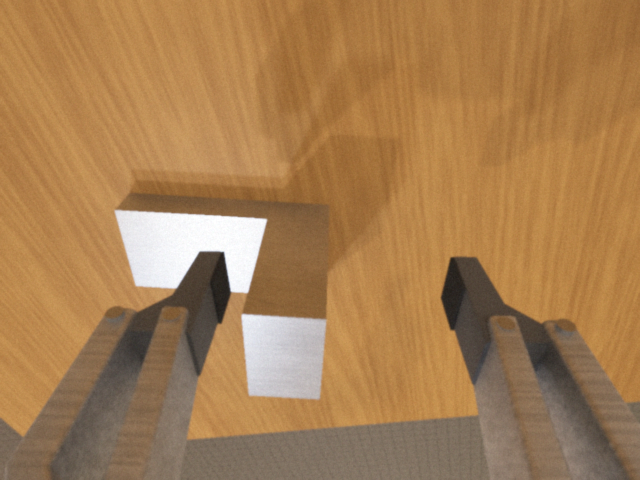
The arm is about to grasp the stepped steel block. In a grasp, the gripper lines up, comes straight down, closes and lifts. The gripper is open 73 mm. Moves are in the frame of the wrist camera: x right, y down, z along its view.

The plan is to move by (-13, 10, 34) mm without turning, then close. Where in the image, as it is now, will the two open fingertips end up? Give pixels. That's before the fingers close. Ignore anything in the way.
(216, 289) and (389, 293)

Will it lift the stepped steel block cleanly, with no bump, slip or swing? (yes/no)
yes

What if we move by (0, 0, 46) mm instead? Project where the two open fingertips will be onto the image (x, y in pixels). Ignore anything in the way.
(251, 264) and (413, 268)

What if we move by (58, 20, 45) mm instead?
(380, 308) and (545, 313)

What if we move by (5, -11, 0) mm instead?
(244, 240) and (460, 245)

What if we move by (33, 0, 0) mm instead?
(325, 272) and (543, 277)

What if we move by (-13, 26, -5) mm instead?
(184, 353) and (408, 360)

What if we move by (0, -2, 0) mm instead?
(228, 265) and (445, 270)

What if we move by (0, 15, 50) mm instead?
(252, 296) and (411, 301)

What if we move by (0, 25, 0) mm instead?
(228, 346) and (445, 353)
